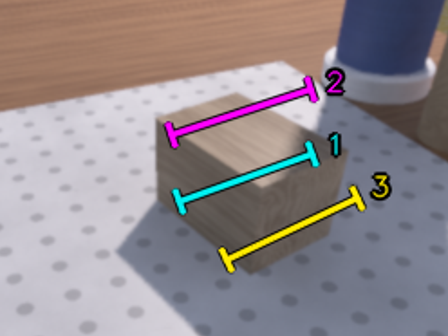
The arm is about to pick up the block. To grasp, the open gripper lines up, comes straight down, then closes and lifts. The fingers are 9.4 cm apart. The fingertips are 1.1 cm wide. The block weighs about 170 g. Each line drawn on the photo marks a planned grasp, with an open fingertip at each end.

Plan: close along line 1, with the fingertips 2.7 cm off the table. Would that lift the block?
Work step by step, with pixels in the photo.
Open fingertips: (179, 201) and (312, 154)
Way in: clear.
The fingers overlap it by 2.7 cm from their tips.
Width at the pads: 6.0 cm
Once gripped, the pads press on it head-on.
Weight: about 170 g
Center of mass: (242, 177), 0.2 cm horizontally from the middle of where it's gripped
The pads can hold that.
Answer: Yes
